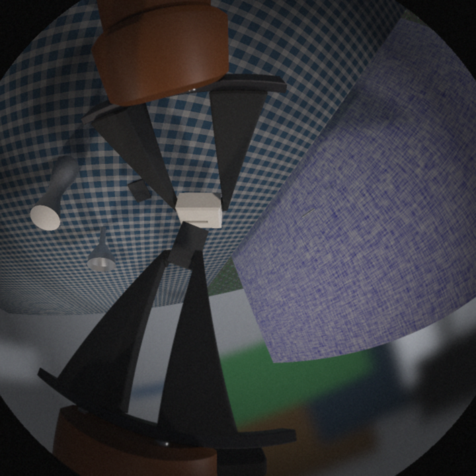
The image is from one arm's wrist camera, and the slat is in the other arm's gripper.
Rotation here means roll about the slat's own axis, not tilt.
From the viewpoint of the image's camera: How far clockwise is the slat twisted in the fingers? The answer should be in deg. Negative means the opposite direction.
23

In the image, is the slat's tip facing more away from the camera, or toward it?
away

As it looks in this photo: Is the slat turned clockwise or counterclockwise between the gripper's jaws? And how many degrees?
23° clockwise
